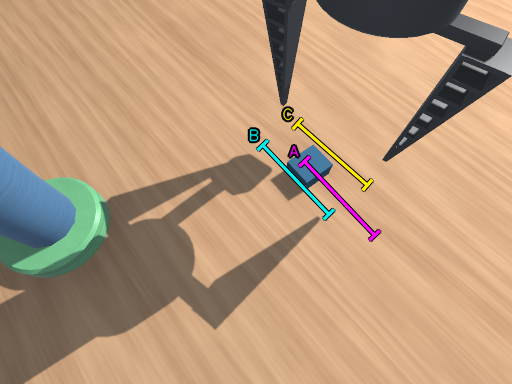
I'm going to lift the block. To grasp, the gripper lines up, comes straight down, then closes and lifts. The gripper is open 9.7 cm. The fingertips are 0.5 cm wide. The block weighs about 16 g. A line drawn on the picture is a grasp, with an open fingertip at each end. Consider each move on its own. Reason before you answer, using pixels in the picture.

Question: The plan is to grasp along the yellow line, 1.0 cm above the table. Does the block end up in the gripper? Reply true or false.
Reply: Open fingertips: (297, 123) and (367, 185)
Way in: clear.
Between the pads: nothing. They close 0.9 cm to the side of it.
Answer: false

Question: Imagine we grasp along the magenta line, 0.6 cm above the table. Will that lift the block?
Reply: Open fingertips: (304, 161) and (374, 235)
Way in: a finger hits the block at (308, 153).
Answer: No
